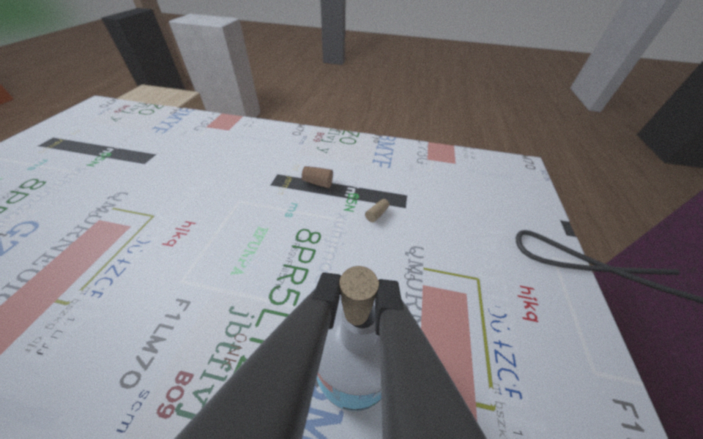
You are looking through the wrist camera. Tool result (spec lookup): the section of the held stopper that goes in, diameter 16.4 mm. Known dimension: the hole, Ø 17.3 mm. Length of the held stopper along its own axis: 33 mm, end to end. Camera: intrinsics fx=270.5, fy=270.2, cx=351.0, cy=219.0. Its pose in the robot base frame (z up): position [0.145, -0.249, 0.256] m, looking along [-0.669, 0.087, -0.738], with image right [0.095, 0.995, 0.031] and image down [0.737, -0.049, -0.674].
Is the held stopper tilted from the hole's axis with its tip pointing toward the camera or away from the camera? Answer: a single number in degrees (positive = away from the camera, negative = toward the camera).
0
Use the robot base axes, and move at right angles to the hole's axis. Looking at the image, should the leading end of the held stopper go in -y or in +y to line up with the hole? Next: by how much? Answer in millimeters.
+y, 3.8 mm
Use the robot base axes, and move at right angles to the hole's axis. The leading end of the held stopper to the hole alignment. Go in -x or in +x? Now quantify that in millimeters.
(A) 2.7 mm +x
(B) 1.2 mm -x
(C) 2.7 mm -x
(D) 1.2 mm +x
C
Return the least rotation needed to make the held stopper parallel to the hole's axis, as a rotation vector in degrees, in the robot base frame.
[0, 0, 0]
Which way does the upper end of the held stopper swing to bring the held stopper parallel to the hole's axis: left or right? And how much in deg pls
0°
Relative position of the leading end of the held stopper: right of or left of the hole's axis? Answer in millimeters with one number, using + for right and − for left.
-3.0
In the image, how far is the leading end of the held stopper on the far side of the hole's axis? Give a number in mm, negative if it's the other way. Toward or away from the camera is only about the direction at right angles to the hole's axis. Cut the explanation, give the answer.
-3.5
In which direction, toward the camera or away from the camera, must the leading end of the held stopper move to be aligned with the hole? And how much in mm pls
Away, 3.5 mm
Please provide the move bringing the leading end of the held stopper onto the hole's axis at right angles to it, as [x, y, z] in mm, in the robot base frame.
[-2.7, 3.8, 0.0]
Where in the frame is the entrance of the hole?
(361, 313)
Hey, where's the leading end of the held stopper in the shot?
(356, 313)
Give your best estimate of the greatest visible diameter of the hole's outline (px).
31 px
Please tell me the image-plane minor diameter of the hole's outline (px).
29 px
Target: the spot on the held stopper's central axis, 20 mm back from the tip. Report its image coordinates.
(357, 295)
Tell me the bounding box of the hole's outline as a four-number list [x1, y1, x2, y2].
[346, 298, 377, 328]
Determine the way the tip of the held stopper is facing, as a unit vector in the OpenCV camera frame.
[-0.03, 0.68, 0.73]
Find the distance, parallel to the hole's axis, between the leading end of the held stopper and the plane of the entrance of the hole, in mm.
6.8 mm
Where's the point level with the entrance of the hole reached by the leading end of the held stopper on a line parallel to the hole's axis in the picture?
(355, 318)
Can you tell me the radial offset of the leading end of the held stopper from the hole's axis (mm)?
4.6 mm
